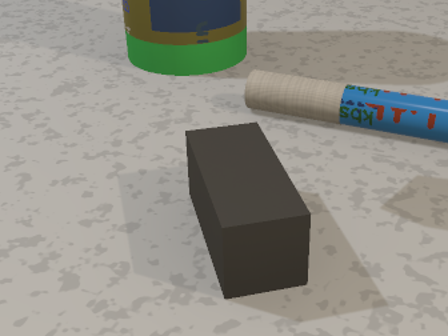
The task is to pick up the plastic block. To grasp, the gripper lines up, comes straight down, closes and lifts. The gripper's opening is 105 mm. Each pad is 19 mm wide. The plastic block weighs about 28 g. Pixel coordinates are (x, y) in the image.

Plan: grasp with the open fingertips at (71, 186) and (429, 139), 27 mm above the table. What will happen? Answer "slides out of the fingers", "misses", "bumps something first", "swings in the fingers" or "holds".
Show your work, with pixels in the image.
Way in: clear.
Between the pads: nothing. They close 3 mm short of it.
Answer: misses
